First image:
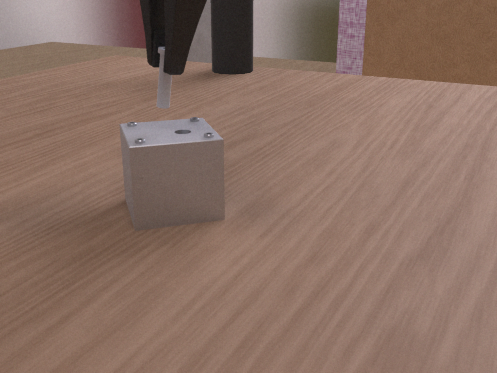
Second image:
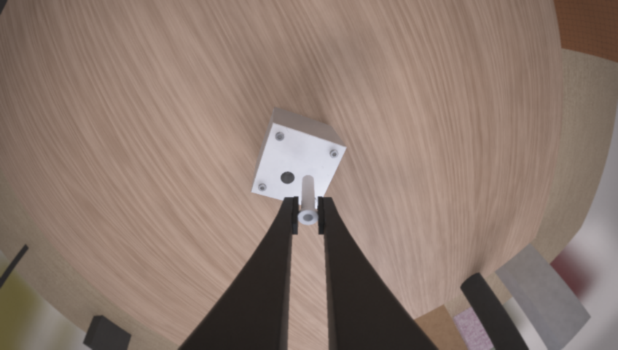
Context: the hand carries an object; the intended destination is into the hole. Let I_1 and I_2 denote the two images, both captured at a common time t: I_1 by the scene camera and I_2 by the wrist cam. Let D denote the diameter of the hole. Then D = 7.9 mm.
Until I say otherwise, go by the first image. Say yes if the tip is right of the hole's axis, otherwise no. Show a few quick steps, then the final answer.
Tip at (162, 106), hole at (182, 131)
Gap along the axis ≈ 10.8 mm
Pushed straight in, it lands at (164, 128)
Its miss has a component of 18.5 px left
Scale that way ≈ 2.13 px/mm
Offset = 18.5 / 2.13 = 8.7 mm
Answer: No
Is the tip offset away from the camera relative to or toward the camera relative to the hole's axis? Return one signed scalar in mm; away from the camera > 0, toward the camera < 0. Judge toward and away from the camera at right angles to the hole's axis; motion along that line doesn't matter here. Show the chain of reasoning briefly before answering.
The first image: tip at (162, 106), hole at (182, 131)
The second image: tip at (308, 180), hole at (287, 177)
Let g be the gap along the axis, d the offset away from the first image's camera, and s the offset to the right in the first image
s ≈ -8.7 mm
In the first image it looks 12.1 mm out along the axis: 0.96 g + 0.26 d = 12.1
In the second image it looks 10.1 mm across the axis (right is positive): 0.84 d - 0.54 s = 10.1
Solving: g = 10.9 mm, d = 6.4 mm
Answer: +6.4
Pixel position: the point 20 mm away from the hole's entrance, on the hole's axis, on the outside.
(181, 89)
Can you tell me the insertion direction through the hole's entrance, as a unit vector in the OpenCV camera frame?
[0.00, 0.94, 0.35]
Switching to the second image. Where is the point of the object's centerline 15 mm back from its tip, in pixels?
(308, 199)
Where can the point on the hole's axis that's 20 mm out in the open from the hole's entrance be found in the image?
(289, 198)
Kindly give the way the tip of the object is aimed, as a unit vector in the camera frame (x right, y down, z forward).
[0.00, -0.51, 0.86]
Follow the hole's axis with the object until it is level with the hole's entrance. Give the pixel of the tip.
(305, 170)
